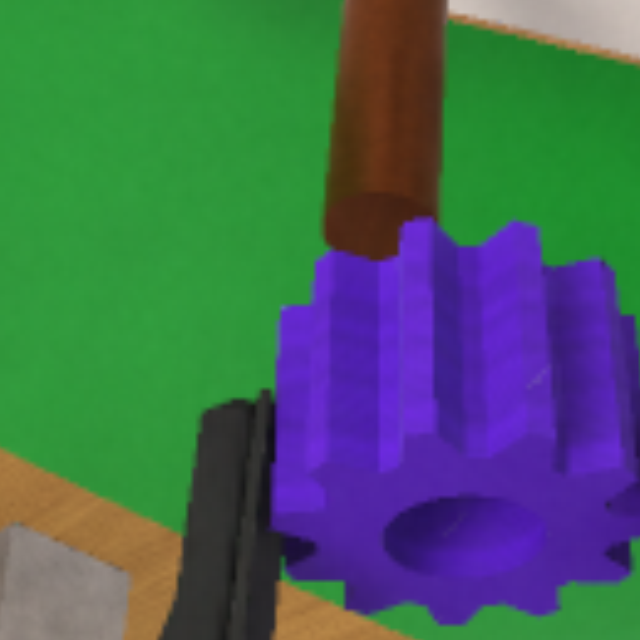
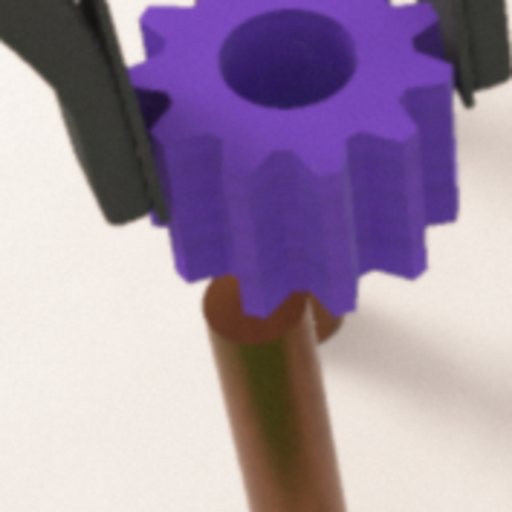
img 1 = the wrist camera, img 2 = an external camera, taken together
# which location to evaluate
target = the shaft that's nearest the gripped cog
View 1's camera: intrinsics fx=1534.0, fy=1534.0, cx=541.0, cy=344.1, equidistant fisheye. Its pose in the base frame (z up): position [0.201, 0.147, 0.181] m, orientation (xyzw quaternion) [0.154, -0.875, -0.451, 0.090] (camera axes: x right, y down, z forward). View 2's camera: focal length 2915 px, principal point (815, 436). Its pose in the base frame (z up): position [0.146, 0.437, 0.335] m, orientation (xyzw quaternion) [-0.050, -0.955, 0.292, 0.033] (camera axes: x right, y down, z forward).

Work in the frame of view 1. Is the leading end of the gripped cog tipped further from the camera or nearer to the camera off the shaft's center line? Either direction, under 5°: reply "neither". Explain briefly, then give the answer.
Leading end at (457, 335)
20 mm back along its center line: (464, 535)
If it were straight, that would be at (454, 539)
The difference has a component of 3.9 px nearer to the camera
At about 5.93 px/mm, that's 3.9 / 5.93 = 0.7 mm
Its tail end leans asin(0.7 / 20) = 2° that way, so its leading end points further from the camera
So: neither
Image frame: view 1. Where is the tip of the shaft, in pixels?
(380, 231)
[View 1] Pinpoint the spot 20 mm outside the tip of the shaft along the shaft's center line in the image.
(370, 414)
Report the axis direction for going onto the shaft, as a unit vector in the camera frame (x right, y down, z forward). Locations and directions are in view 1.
[-0.02, -0.82, 0.58]
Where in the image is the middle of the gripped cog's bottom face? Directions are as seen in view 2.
(305, 200)
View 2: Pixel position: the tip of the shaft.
(254, 301)
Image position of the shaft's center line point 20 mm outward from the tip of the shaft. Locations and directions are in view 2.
(228, 178)
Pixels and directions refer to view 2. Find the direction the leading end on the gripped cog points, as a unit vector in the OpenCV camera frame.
[-0.06, 0.60, 0.80]
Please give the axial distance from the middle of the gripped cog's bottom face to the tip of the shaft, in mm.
12.2 mm
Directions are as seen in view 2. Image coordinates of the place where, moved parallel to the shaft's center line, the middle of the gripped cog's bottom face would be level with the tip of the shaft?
(318, 273)
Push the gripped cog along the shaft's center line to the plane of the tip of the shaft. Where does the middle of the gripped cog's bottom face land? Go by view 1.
(459, 226)
